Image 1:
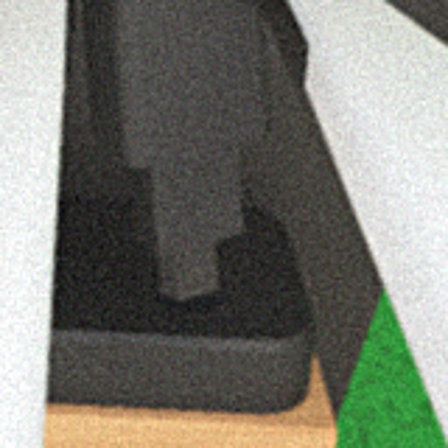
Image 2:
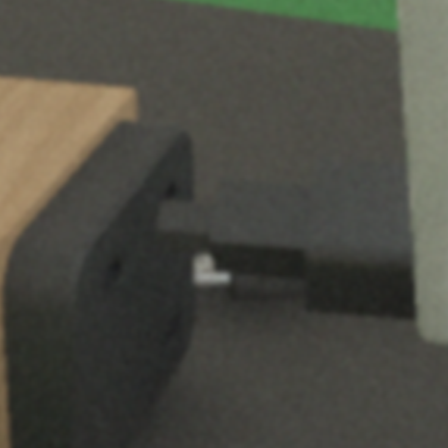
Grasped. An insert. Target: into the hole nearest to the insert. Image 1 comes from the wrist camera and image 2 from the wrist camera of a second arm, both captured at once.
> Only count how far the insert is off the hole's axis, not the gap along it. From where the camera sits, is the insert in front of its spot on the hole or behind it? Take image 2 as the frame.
in front

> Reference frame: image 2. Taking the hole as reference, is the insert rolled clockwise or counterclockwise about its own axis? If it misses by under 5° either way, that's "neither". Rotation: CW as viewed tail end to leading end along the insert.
counterclockwise

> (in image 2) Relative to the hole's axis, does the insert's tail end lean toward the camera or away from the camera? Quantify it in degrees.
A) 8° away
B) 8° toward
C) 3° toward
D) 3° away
A

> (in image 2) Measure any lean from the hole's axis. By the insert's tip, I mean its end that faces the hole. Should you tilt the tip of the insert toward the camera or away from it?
away

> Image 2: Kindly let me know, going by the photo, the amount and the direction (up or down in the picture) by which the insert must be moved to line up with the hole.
Down, 8 mm

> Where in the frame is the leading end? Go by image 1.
(194, 290)

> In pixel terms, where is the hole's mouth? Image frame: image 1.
(189, 303)

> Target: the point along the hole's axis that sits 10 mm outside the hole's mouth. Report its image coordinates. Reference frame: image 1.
(195, 232)

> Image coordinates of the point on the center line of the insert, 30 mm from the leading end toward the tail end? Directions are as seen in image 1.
(174, 51)

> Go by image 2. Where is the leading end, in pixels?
(159, 221)

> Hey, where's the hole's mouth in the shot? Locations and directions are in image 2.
(112, 273)

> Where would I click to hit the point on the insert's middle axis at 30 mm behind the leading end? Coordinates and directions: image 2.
(390, 238)

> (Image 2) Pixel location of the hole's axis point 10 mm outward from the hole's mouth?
(184, 281)

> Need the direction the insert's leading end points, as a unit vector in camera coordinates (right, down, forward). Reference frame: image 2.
[-0.98, -0.06, 0.20]

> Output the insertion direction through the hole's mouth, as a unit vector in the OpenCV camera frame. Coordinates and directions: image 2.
[-0.94, -0.07, 0.33]

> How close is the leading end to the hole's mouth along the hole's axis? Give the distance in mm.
7 mm

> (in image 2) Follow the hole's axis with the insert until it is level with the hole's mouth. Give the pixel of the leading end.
(111, 215)

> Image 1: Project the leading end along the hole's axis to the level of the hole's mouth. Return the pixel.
(190, 339)
